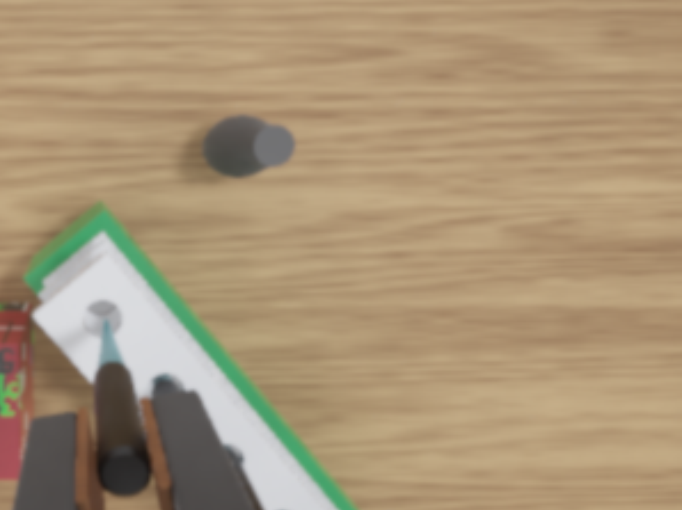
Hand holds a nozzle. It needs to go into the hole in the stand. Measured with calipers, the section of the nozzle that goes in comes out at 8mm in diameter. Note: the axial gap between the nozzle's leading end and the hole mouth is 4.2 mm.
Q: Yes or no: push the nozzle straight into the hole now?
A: Yes. It's lined up and straight, so slide it straight in.
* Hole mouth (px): (102, 319)
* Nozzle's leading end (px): (105, 321)
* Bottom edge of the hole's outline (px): (102, 338)
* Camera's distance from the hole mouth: 21.9 cm
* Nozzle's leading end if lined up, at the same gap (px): (102, 322)
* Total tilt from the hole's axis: 0°
